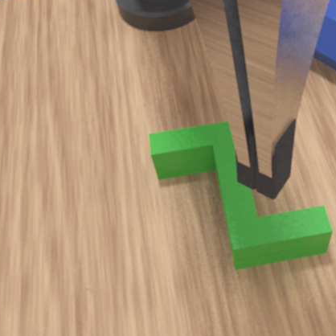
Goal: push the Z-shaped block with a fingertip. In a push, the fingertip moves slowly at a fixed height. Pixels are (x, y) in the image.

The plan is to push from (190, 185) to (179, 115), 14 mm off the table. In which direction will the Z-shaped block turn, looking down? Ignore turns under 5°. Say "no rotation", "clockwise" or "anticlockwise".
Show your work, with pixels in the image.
In the image, it goes mostly up.
The center of mass is at (234, 191).
The push's line passes left of the center of mass.
Pushing up, left of the center of mass, turns it clockwise.
Answer: clockwise
